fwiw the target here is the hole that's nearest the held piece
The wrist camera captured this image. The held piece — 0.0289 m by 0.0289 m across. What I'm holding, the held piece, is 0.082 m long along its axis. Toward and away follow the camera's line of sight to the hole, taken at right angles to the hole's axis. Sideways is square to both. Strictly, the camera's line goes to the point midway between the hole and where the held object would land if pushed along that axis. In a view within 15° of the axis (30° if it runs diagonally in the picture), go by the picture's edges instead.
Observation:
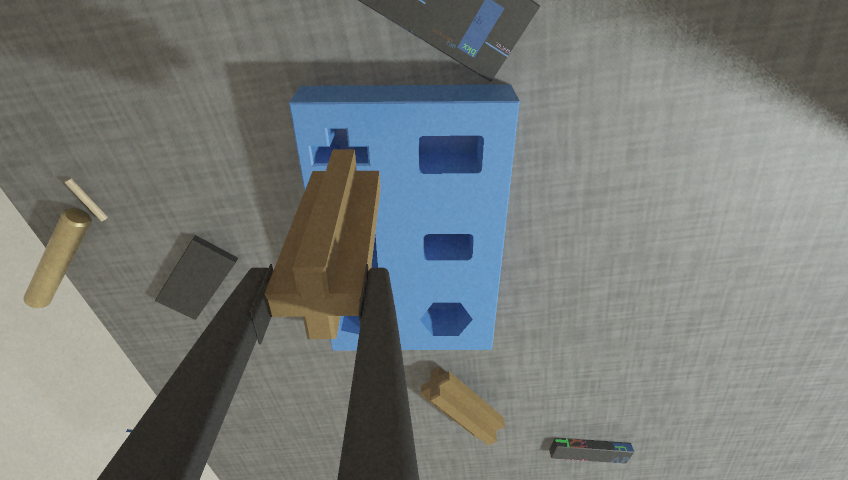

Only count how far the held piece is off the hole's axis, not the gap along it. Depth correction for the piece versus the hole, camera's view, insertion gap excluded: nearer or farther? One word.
farther
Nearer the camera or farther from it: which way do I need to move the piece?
Farther from it.
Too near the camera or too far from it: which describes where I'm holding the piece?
Too near the camera.
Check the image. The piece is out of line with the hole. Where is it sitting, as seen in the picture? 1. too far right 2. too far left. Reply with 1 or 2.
1
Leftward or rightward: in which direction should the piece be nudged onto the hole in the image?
Leftward
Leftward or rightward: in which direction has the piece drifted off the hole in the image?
Rightward
